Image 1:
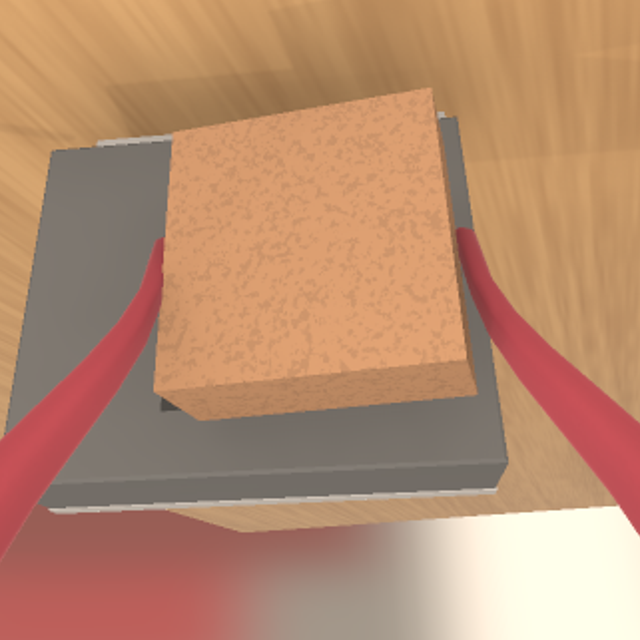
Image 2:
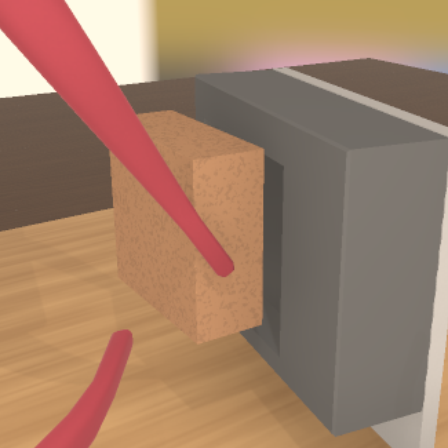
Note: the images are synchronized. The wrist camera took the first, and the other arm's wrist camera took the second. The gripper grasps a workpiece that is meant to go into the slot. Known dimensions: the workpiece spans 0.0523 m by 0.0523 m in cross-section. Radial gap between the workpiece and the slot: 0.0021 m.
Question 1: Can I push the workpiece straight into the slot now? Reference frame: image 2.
Not yet. Tilt the workpiece's back end 3 degrees toward the top of the picture and 8 degrees away from the viewer, pivoting on its leading end. Move the workpiece 6.7 mm toward the bottom of the picture and 3.7 mm toward the viewer. Then slide it straight in.
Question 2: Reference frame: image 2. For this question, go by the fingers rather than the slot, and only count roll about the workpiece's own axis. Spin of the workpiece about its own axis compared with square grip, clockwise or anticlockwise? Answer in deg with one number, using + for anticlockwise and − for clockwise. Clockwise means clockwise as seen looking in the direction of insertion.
0
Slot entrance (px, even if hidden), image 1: [301, 267]
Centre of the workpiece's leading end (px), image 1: [328, 276]
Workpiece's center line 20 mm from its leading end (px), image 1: [302, 233]
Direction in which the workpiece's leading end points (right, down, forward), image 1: [0.26, 0.50, 0.83]
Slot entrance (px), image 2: [239, 231]
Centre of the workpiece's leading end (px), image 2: [215, 213]
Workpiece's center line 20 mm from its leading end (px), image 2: [154, 225]
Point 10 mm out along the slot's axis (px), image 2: [208, 236]
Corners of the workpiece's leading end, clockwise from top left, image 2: [171, 110], [264, 148], [262, 324], [177, 263]
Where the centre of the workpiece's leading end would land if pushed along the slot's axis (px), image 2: [232, 210]
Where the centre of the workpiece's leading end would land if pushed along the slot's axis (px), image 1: [330, 286]
